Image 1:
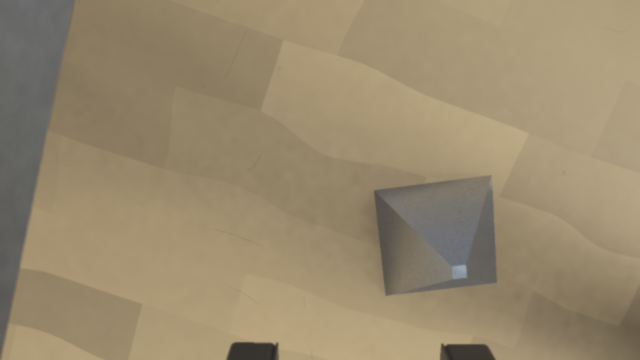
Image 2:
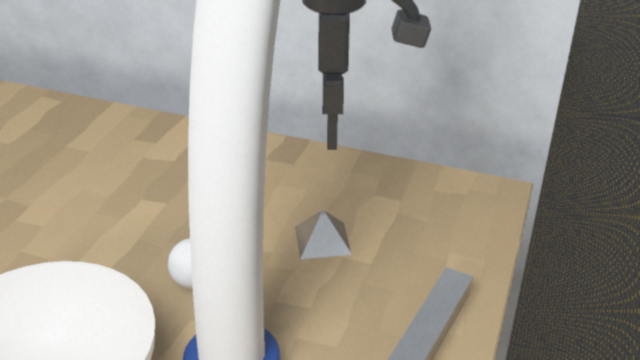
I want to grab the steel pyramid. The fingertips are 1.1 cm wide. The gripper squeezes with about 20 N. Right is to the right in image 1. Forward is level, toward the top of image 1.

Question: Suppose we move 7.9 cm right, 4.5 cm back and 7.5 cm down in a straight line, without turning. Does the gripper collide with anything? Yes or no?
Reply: No
